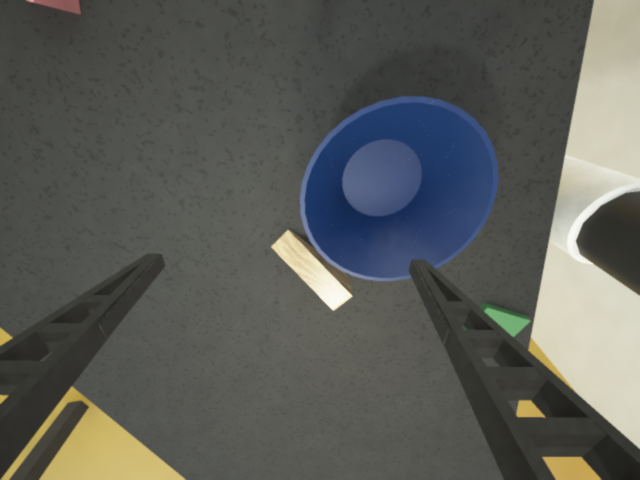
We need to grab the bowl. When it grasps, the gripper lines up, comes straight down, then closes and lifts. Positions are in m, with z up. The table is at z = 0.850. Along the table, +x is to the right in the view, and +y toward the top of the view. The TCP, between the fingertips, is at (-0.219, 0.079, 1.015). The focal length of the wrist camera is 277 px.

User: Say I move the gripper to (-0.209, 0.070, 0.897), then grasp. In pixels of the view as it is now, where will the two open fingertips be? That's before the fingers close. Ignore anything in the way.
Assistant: (251, 183) and (376, 187)

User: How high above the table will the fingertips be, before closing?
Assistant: 0.047 m

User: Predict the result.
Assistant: It swings in the fingers, since they grip too far from its center of mass.

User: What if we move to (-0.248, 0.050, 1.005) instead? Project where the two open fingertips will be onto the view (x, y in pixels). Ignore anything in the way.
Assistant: (130, 298) and (333, 302)

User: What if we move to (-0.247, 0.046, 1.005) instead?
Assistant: (134, 304) and (335, 308)

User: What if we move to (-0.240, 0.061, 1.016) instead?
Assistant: (123, 296) and (353, 301)

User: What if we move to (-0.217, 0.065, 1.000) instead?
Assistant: (191, 266) and (398, 271)

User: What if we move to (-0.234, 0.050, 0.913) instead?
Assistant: (218, 215) and (345, 219)

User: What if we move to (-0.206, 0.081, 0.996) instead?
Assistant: (210, 233) and (425, 238)

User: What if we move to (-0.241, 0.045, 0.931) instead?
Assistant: (201, 232) and (337, 235)
